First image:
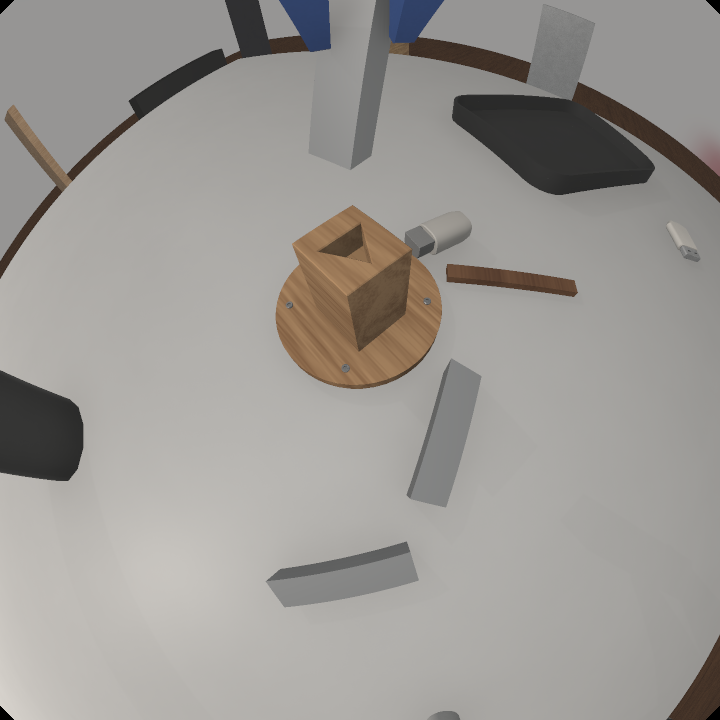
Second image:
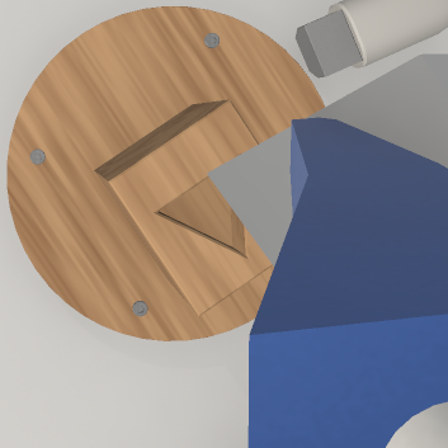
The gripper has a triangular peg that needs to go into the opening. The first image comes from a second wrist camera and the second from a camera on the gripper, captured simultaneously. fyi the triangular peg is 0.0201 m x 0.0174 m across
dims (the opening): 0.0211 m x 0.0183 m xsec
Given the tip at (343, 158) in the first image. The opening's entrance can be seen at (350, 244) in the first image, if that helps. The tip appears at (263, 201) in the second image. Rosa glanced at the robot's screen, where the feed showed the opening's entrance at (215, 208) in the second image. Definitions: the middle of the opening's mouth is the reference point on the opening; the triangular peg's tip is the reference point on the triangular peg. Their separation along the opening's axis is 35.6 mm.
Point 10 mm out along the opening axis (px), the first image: (347, 225)
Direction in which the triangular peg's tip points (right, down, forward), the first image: [-0.13, 0.60, 0.79]
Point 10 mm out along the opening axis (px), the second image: (224, 212)
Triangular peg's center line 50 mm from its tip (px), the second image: (437, 127)
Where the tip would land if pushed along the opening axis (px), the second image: (224, 188)
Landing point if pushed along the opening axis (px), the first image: (354, 235)
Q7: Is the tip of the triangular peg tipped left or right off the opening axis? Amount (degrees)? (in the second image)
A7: Left, 13 degrees
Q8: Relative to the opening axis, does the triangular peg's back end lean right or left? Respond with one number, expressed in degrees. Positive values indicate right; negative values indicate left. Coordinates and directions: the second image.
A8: 13
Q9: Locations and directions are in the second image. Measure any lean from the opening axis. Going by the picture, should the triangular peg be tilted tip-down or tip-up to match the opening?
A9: tip-up
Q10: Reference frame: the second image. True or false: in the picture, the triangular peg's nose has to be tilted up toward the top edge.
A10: True
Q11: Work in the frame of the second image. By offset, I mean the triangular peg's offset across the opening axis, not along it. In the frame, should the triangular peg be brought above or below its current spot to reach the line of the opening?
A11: Below
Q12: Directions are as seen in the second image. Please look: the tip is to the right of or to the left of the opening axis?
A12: Right
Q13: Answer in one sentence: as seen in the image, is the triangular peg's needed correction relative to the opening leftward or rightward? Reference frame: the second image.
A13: Its needed correction is leftward.
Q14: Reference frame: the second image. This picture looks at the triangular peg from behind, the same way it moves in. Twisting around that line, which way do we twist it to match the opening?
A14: Counterclockwise.
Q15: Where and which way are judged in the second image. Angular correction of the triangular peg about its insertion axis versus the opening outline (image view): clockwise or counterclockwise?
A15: counterclockwise
